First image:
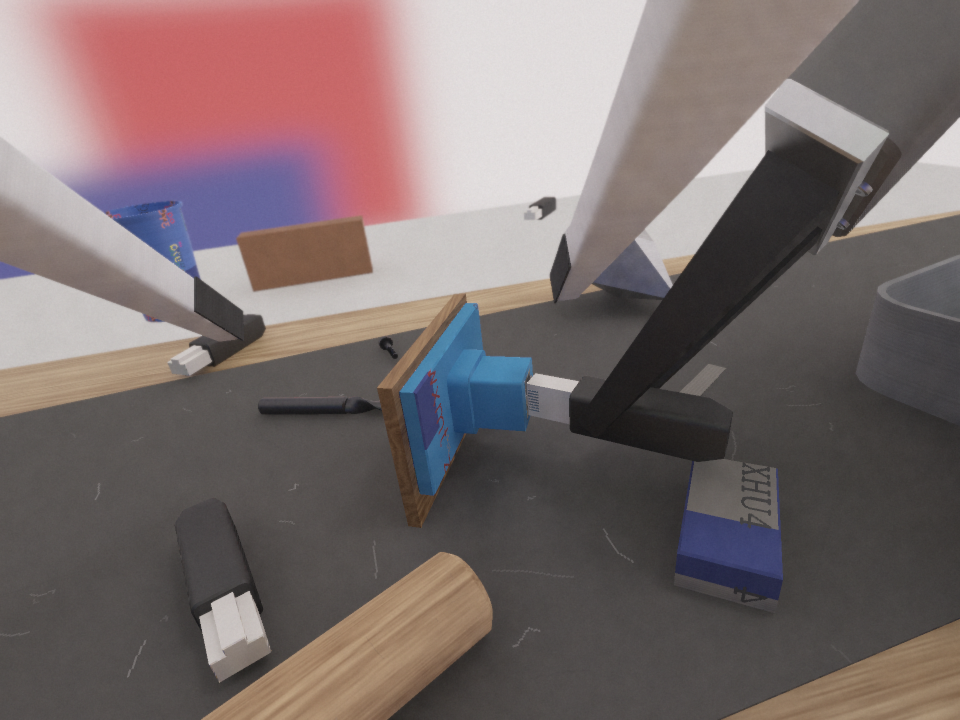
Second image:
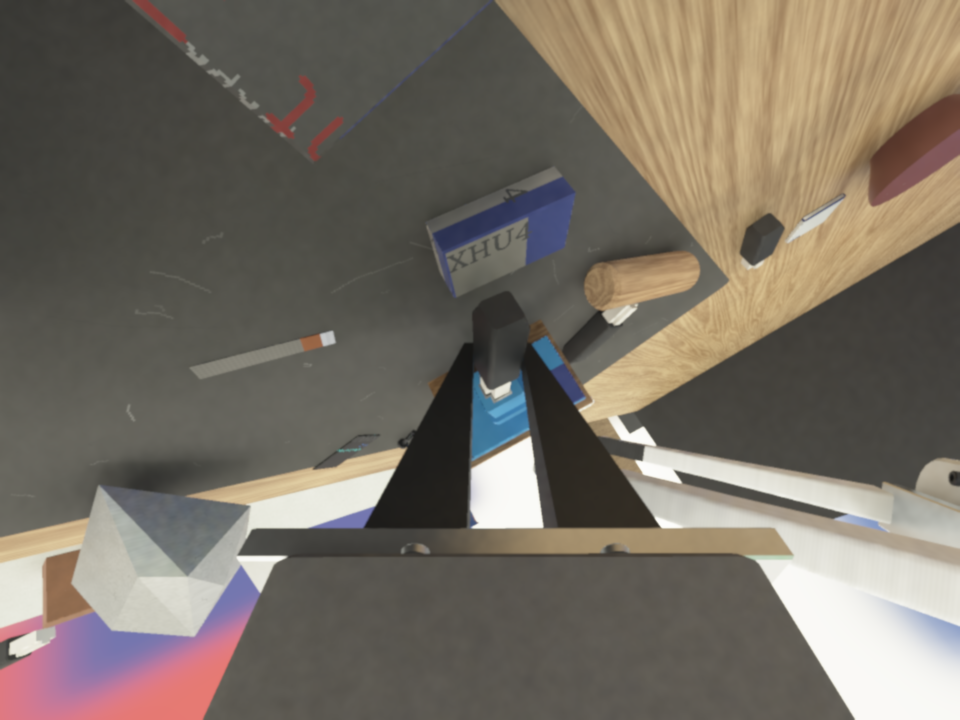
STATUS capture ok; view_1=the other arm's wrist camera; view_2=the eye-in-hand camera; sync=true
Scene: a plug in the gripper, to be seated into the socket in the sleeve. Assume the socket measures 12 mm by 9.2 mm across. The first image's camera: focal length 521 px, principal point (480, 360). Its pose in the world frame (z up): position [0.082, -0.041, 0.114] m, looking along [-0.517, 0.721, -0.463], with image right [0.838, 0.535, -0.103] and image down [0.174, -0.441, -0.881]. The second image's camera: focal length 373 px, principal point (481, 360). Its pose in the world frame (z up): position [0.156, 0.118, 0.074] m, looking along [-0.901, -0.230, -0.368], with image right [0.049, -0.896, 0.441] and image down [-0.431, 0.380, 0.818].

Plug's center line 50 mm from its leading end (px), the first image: (700, 428)
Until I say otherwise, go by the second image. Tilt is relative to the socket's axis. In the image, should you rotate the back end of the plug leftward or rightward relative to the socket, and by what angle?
Leftward, 13°
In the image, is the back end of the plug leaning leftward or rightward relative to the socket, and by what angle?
Rightward, 13°
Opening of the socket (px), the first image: (528, 393)
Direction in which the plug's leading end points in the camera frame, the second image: [0.00, 0.42, 0.91]
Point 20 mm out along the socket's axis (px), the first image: (593, 397)
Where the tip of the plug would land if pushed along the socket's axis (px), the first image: (528, 393)
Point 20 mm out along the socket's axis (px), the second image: (485, 371)
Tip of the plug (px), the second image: (495, 383)
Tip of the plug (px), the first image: (531, 394)
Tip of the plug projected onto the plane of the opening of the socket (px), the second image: (495, 384)
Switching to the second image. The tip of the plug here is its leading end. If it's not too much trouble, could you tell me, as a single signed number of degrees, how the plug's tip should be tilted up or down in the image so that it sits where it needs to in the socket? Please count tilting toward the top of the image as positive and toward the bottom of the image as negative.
+7°
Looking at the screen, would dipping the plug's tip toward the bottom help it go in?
No
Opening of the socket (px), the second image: (495, 384)
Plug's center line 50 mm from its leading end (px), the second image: (500, 322)
